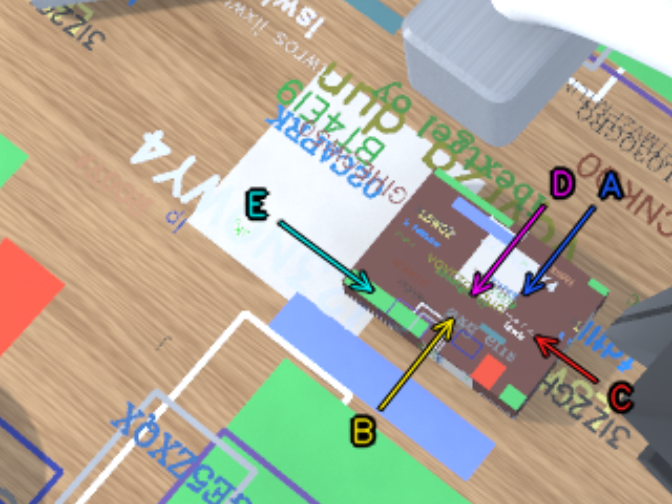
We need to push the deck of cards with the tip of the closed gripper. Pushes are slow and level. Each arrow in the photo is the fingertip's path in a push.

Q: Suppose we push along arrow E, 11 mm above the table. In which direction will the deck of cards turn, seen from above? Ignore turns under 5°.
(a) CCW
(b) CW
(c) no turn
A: a
